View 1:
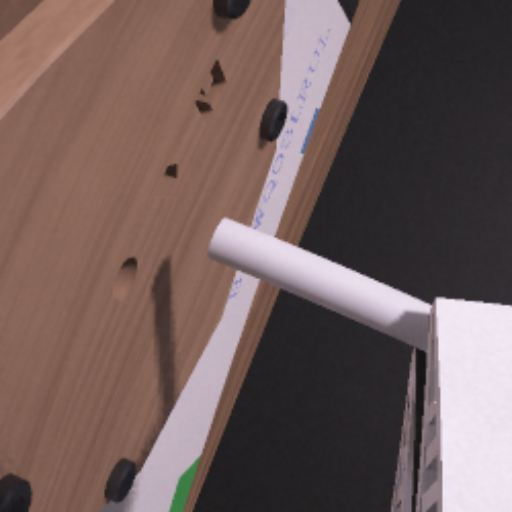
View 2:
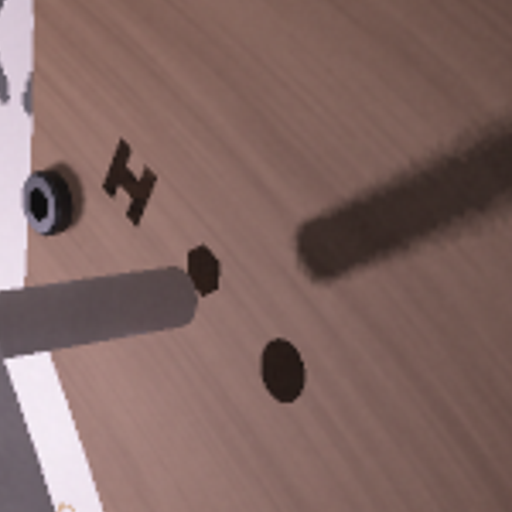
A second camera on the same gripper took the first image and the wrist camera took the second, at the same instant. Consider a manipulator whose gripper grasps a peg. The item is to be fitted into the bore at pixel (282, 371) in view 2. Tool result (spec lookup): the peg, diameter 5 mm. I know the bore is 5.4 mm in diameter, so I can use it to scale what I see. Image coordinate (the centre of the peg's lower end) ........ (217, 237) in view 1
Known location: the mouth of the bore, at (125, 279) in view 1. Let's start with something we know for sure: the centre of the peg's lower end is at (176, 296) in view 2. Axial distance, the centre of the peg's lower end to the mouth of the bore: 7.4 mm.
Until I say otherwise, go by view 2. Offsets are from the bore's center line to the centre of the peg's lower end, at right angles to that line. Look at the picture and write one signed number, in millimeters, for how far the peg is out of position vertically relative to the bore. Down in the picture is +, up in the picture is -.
-8 mm

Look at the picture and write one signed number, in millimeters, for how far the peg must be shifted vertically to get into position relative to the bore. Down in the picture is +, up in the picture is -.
+8 mm

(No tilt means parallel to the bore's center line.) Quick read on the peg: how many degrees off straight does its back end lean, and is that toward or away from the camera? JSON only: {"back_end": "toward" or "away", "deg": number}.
{"back_end": "toward", "deg": 4}

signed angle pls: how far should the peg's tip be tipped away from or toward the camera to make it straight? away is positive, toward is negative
-4°

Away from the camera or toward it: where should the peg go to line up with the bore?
Toward it

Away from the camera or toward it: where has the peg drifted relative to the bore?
Away from it
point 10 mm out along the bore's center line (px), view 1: (205, 310)
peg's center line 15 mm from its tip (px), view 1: (341, 289)
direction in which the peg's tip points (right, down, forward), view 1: [-0.92, -0.40, 0.03]
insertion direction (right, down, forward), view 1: [-0.92, -0.38, 0.11]
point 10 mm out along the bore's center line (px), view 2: (200, 394)
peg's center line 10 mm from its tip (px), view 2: (89, 310)
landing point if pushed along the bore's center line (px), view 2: (236, 283)
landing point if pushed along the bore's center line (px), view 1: (159, 217)
